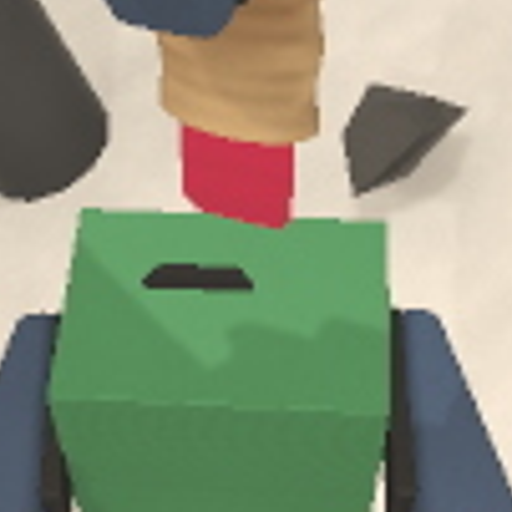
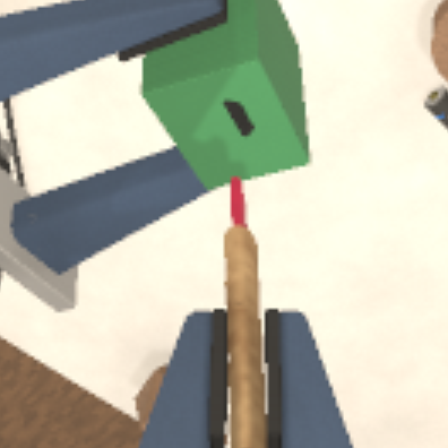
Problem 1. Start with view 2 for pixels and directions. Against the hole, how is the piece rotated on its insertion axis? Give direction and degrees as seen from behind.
Clockwise 14°
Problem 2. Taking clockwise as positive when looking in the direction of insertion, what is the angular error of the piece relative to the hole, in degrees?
14°
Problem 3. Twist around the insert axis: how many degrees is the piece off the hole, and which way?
14°, clockwise
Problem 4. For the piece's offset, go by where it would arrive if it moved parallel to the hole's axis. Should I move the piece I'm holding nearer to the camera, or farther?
I should move it nearer.
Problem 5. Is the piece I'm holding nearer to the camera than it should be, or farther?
It's farther than it should be.
